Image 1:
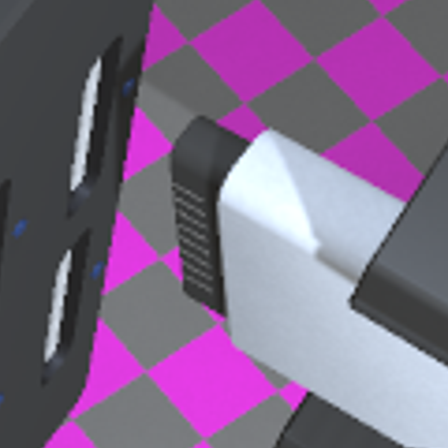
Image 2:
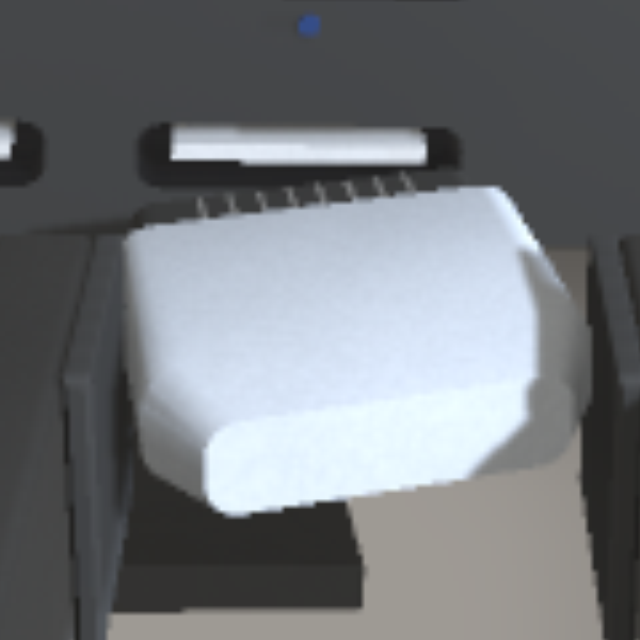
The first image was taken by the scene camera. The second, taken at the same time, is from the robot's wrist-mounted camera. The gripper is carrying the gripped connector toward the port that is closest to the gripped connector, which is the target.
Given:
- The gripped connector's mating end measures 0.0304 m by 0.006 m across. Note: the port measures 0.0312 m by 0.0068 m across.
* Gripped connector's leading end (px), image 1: [192, 206]
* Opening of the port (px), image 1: [93, 129]
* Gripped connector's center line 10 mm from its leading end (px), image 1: [276, 254]
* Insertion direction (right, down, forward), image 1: [-0.79, -0.50, 0.34]
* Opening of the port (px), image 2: [300, 157]
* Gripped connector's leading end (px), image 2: [301, 215]
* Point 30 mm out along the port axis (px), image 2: [322, 347]
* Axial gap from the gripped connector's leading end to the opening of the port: 13 mm
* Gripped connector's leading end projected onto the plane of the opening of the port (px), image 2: [294, 143]
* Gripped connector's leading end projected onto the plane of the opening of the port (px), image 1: [85, 143]
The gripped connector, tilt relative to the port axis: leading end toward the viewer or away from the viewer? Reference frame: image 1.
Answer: Away
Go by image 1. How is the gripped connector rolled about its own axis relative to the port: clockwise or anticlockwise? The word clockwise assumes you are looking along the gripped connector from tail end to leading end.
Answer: Anticlockwise
